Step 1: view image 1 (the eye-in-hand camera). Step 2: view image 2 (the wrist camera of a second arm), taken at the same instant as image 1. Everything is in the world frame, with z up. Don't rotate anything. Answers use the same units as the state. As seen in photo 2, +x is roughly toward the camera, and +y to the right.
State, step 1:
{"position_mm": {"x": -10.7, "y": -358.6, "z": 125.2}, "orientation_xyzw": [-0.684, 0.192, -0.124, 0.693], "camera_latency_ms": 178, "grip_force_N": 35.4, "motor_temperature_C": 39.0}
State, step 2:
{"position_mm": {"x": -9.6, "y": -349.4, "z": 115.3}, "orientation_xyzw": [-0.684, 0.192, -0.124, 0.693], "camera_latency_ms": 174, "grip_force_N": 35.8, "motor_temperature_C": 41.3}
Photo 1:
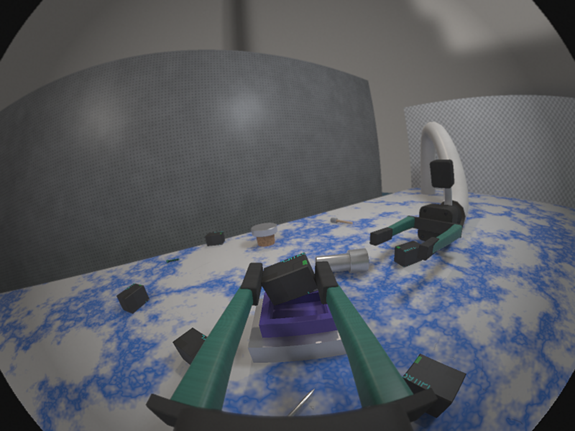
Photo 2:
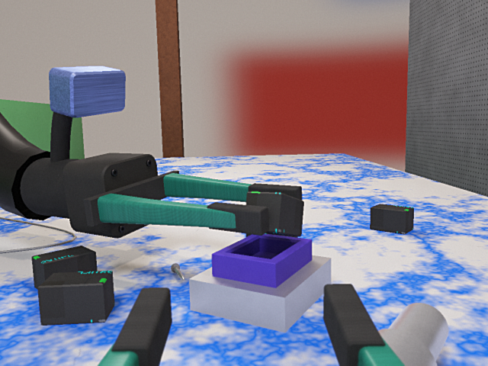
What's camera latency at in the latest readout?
174 ms

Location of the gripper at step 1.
{"x": -10.7, "y": -358.6, "z": 125.2}

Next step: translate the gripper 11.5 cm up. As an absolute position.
{"x": -9.6, "y": -349.4, "z": 230.3}
